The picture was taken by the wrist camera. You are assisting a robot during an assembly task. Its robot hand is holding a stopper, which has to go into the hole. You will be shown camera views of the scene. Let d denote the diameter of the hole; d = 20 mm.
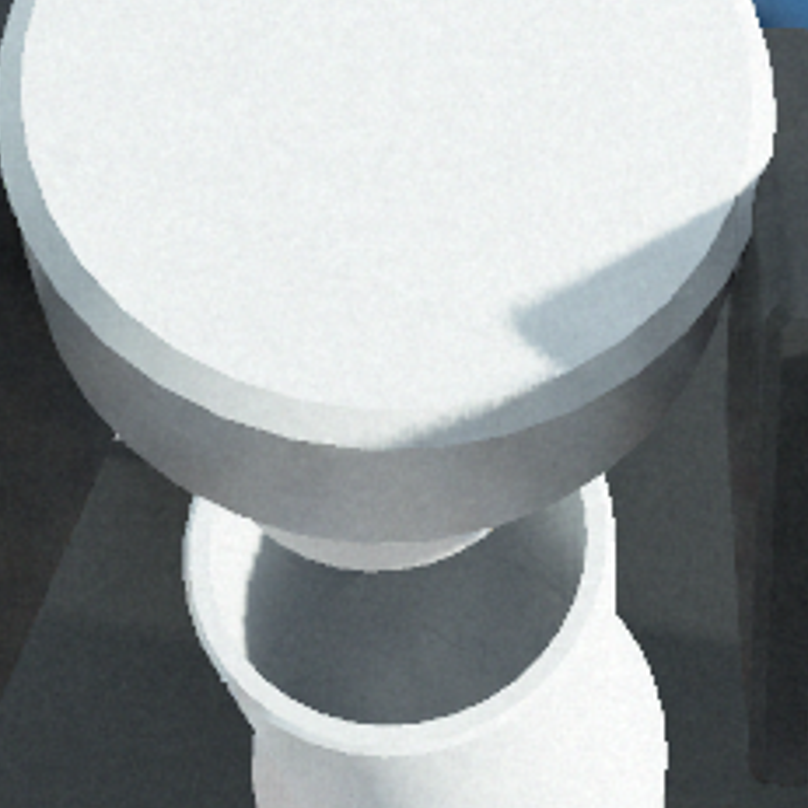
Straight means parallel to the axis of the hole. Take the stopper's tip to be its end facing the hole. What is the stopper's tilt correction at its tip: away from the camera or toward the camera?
The tip needs 3° toward the camera.

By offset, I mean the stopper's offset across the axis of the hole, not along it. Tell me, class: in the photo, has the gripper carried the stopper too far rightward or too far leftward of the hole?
It has carried it too far rightward.

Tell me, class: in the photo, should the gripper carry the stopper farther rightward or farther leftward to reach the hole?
It should carry it farther leftward.

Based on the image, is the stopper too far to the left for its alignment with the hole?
No

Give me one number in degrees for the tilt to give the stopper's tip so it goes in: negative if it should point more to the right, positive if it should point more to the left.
-6°

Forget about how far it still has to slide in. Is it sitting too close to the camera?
No

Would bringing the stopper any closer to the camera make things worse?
No

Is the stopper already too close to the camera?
No
